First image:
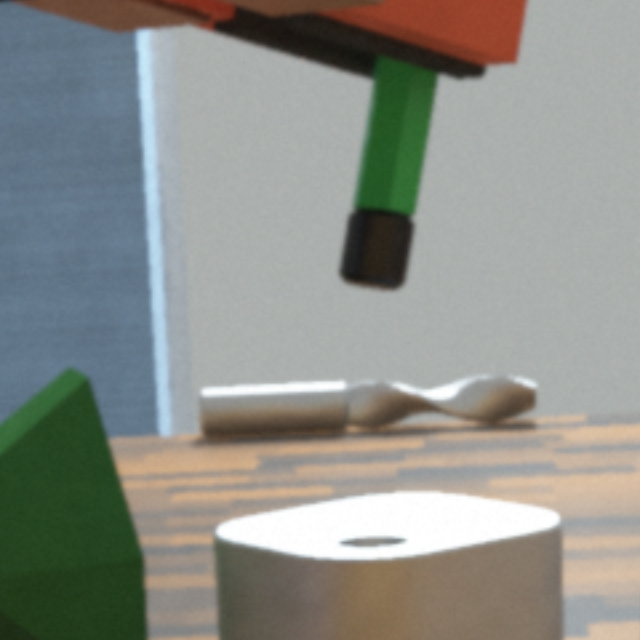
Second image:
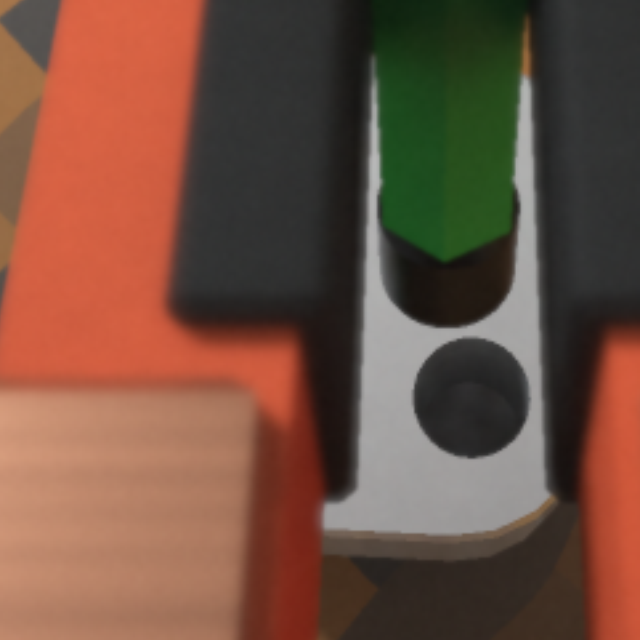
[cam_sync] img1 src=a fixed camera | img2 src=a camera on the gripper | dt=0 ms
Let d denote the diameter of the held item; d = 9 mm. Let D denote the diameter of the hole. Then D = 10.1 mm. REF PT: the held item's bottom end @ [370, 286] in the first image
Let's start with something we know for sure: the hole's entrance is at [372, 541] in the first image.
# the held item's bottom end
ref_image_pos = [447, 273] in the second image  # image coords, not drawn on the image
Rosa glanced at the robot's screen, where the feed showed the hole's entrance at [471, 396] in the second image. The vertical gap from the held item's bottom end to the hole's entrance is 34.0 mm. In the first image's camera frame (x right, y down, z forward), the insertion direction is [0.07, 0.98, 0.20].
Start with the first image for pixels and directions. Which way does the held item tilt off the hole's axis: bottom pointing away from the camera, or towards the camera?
towards
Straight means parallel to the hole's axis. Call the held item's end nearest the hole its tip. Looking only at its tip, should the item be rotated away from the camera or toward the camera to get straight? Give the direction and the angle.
Away from the camera, 10°
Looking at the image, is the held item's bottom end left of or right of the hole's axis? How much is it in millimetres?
1.0 mm right
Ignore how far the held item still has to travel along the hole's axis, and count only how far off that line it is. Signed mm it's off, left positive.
-1.0 mm
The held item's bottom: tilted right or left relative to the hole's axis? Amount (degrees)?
12 degrees left
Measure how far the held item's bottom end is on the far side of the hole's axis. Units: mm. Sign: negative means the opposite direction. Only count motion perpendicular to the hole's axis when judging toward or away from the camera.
3.5
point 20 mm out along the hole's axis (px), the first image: [367, 394]
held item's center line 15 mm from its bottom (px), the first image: [389, 174]
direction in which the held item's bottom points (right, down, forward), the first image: [-0.16, 0.99, 0.06]
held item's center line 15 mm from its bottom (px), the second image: [448, 152]
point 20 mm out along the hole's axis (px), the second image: [474, 356]
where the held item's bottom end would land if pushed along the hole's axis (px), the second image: [448, 360]
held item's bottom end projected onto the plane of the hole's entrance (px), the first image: [379, 536]
